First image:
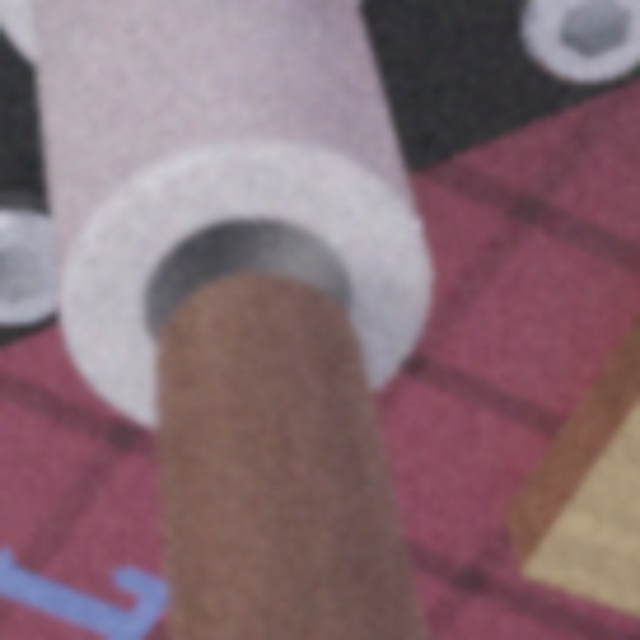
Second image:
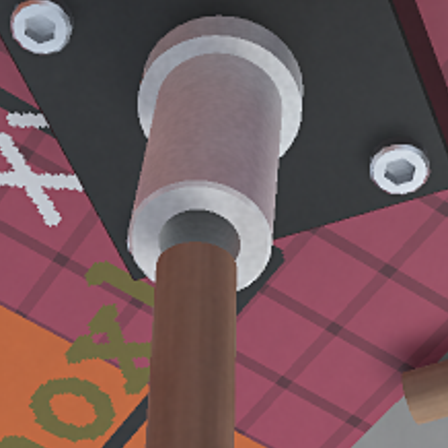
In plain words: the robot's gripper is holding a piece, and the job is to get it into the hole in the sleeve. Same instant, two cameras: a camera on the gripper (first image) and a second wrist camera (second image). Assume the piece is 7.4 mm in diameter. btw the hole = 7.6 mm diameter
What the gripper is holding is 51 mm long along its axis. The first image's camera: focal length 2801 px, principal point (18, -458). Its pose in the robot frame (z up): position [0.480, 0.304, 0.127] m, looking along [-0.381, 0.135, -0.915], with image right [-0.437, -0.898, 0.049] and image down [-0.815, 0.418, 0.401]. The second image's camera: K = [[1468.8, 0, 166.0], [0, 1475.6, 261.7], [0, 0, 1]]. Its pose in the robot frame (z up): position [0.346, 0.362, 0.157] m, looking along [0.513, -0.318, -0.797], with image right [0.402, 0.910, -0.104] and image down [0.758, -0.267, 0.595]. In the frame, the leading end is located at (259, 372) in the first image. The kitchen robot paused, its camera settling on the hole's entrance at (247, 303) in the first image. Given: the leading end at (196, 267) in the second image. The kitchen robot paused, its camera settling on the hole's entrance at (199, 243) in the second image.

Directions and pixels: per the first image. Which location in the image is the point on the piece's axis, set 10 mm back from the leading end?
(279, 519)

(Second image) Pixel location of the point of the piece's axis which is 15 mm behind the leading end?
(191, 406)

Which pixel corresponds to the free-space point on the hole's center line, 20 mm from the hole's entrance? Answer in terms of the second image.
(178, 386)

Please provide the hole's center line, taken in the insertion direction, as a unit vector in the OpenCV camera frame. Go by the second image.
[0.10, -0.59, 0.80]

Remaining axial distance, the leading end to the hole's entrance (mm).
3.7 mm

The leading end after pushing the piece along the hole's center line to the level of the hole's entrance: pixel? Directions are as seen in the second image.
(199, 243)

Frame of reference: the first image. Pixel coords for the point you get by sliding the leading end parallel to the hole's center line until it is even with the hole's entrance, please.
(246, 302)

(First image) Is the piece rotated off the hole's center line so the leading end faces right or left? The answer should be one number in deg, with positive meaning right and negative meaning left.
1

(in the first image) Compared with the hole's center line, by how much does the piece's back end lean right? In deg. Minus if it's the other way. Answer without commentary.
-1

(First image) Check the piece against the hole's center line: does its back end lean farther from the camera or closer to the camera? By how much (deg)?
Closer, 15 degrees

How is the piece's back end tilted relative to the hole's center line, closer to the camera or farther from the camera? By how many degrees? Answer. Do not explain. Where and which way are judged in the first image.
Closer, 15 degrees
